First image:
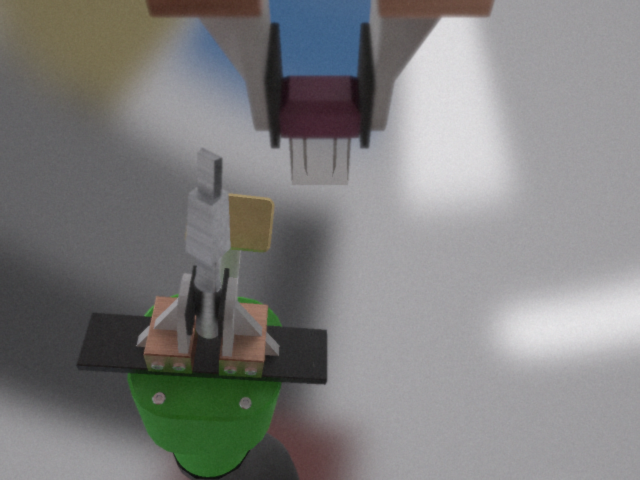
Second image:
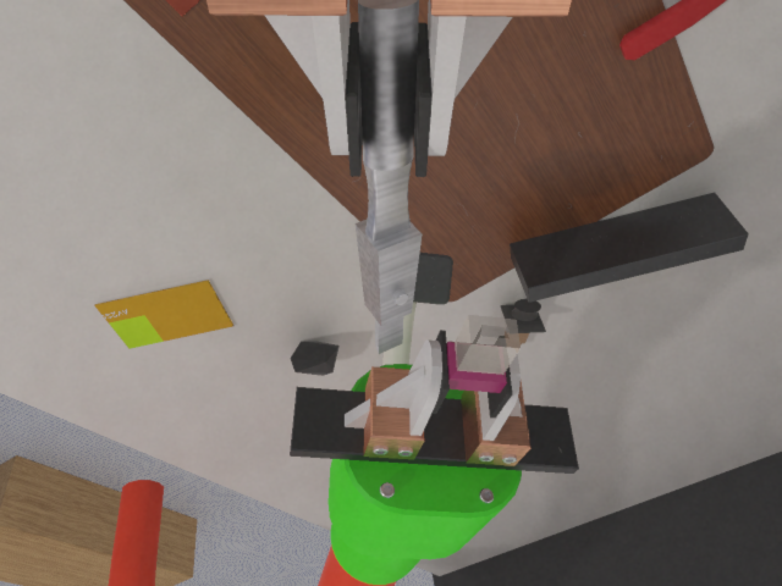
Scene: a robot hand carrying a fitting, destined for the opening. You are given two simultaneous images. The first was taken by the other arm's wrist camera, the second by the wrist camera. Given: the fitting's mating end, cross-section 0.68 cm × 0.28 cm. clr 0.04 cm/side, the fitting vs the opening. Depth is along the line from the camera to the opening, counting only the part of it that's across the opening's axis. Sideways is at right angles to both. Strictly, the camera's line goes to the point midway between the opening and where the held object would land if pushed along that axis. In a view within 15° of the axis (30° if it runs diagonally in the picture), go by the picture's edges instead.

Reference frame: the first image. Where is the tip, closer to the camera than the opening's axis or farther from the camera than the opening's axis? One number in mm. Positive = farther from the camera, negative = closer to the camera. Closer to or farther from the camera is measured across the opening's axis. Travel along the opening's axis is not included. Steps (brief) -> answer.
The first image: tip at (208, 154), opening at (320, 171)
The second image: tip at (387, 345), opening at (494, 331)
Let g be the gap along the axis, d the offset away from the first image's camera, and s the offset to the right in the first image
s ≈ -27.2 mm
In the first image it looks -4.4 mm out along the axis: 0.7 g - 0.71 d - 0.11 s = -4.4
In the second image it looks -20.5 mm across the axis (right is positive): 0.36 d + 0.93 s = -20.5
Solving: g = 3.0 mm, d = 13.3 mm
=> 13.3
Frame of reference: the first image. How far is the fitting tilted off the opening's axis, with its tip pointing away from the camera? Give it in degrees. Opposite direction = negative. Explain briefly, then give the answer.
Tip at (208, 154)
50 mm back along its center line: (208, 276)
If it were straight, that would be at (235, 261)
The difference has a component of 13.0 px closer to the camera
At about 2.46 px/mm, that's 13.0 / 2.46 = 5.3 mm
Its tail end leans asin(5.3 / 50) = 6° that way, so its tip points farther from the camera
=> 6
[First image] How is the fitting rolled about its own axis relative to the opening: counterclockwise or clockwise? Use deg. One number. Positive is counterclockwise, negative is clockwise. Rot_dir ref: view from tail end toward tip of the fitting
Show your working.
Across its tip, its midline runs from (198, 149) to (219, 159)
Matched to the opening, that would run from (195, 152) to (221, 156)
So it's rolled about 30° counterclockwise
=> 30
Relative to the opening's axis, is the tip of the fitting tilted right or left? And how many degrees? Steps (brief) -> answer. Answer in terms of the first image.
Tip at (208, 154)
50 mm back along its center line: (208, 276)
If it were straight, that would be at (235, 261)
The difference has a component of 27.4 px left
At about 3.01 px/mm, that's 27.4 / 3.01 = 9.1 mm
Its tail end leans asin(9.1 / 50) = 10° that way, so its tip points right
=> 10° right
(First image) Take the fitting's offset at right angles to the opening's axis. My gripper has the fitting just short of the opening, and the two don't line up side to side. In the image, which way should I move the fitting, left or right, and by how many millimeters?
Right, 27.2 mm
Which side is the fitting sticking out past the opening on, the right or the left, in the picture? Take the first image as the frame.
left
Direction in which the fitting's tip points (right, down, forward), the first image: [0.16, -0.69, -0.71]
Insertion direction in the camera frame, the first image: [0.00, -0.59, -0.81]
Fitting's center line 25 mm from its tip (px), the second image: (388, 272)
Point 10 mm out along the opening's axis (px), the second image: (506, 310)
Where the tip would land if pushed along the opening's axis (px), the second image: (385, 352)
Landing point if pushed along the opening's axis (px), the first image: (206, 144)
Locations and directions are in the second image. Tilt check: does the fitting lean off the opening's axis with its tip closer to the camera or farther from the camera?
Closer
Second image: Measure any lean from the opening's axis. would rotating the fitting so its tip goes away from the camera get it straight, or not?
yes
